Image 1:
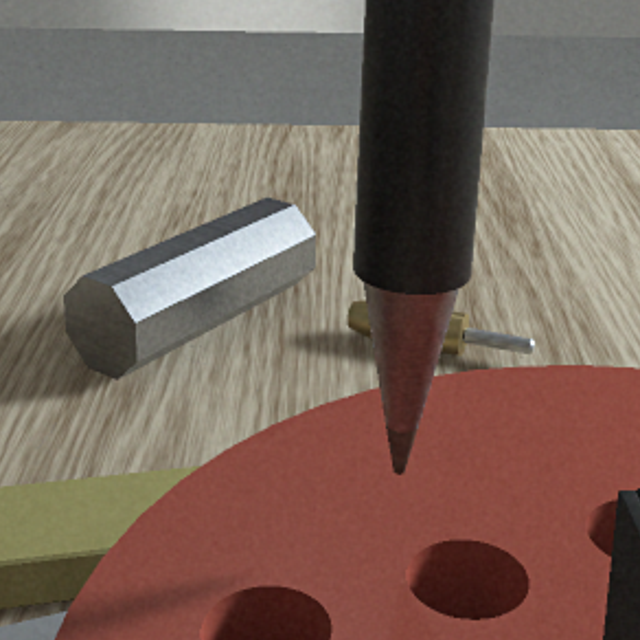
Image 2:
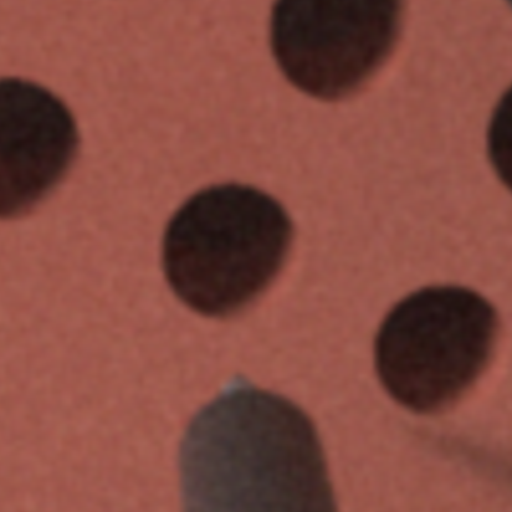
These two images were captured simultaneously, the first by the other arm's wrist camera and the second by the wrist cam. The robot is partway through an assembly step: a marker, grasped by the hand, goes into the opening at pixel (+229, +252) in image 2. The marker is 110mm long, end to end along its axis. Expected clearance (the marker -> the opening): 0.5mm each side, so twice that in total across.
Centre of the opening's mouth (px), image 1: (467, 577)
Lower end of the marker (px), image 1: (399, 471)
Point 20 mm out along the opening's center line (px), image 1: (476, 432)
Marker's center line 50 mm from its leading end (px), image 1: (424, 77)
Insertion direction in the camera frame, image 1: [-0.02, 0.95, 0.33]
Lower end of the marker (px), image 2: (237, 380)
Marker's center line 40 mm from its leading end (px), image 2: (257, 502)
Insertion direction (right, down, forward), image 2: [-0.03, -0.43, 0.90]
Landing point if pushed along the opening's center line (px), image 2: (231, 353)
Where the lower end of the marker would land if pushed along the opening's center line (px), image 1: (396, 539)
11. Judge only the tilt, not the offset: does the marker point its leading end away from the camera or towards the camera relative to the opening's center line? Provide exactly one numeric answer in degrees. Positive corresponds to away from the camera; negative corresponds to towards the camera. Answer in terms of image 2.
1
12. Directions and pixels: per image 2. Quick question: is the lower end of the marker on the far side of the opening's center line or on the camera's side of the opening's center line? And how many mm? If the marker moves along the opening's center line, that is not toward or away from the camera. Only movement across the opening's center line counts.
Far side, 11 mm
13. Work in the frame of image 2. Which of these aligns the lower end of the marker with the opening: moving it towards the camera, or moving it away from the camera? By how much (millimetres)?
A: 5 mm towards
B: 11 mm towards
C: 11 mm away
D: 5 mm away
B
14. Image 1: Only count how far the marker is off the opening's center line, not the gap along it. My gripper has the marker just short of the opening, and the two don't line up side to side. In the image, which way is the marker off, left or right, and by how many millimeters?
Left, 9 mm
